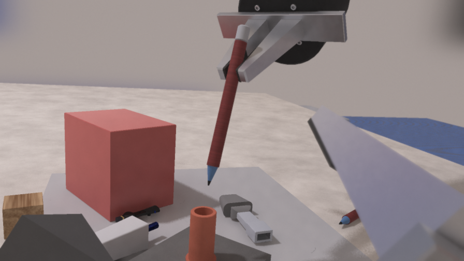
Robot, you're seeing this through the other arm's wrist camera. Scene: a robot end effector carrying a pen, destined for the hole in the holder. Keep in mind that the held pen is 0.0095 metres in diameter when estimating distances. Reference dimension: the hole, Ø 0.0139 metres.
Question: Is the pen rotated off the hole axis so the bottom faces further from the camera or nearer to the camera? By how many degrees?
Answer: 14 deg nearer

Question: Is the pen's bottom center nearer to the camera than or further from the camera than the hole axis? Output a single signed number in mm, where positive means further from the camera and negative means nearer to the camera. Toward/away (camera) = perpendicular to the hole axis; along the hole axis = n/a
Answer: 3.7

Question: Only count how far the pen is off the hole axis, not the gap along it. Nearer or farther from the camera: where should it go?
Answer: nearer

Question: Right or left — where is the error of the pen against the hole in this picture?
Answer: Right

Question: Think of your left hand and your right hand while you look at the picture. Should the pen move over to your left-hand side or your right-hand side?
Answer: It should move over to the left-hand side.
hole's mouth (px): (203, 211)
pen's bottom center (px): (208, 185)
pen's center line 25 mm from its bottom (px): (215, 152)
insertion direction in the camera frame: [-0.07, 0.98, 0.21]
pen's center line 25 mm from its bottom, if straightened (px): (210, 152)
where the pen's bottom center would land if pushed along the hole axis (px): (206, 209)
